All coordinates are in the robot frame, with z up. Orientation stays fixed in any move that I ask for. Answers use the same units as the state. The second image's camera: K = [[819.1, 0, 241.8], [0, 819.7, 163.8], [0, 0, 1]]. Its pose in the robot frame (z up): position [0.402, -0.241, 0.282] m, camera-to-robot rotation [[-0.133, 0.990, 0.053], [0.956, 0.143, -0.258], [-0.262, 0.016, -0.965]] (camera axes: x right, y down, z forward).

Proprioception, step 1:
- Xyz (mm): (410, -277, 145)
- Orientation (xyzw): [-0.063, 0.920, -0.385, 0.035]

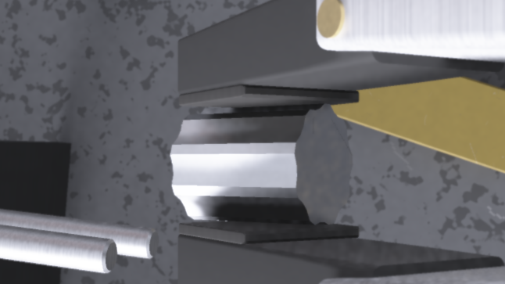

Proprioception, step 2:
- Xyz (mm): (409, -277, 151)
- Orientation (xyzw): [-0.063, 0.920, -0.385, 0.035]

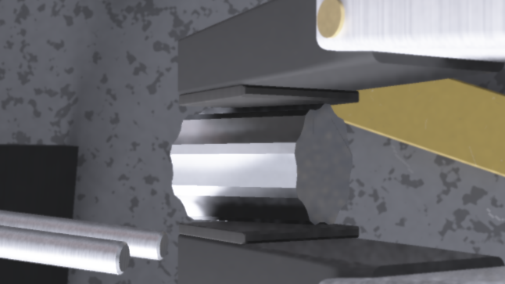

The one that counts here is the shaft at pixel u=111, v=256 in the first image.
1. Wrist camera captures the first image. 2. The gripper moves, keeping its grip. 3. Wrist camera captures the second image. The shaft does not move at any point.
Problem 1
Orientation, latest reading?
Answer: [-0.063, 0.920, -0.385, 0.035]
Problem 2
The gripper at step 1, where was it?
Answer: (410, -277, 145)
